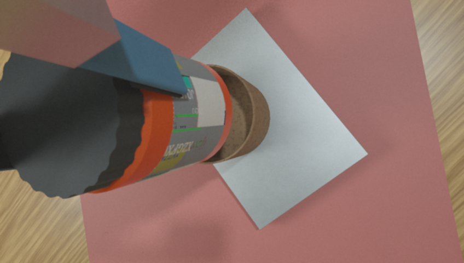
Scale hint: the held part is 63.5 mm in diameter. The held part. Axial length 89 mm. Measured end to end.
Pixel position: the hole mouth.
(205, 114)
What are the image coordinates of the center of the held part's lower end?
(186, 112)
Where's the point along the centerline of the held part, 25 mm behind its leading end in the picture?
(161, 112)
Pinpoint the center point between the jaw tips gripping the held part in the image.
(108, 110)
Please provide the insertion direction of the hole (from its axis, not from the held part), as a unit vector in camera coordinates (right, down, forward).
[0.28, 0.00, 0.96]
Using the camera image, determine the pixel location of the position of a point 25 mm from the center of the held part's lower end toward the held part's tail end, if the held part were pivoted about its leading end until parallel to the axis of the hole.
(166, 109)
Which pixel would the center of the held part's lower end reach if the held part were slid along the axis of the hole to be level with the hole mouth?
(204, 115)
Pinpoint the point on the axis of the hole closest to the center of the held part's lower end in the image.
(187, 111)
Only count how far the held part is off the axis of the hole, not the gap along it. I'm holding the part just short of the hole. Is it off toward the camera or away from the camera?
It's off away from the camera.
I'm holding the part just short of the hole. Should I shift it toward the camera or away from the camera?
I should shift it toward the camera.
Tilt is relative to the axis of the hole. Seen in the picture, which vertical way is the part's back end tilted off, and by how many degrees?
Down, 4°
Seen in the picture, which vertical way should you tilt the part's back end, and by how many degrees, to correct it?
Up, 4°
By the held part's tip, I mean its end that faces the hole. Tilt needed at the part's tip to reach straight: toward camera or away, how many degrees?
Away, 6°
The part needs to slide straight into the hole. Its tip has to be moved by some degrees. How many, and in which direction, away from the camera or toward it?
6 degrees, away from the camera.
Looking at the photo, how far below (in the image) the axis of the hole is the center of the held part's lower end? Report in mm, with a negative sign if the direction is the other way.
1
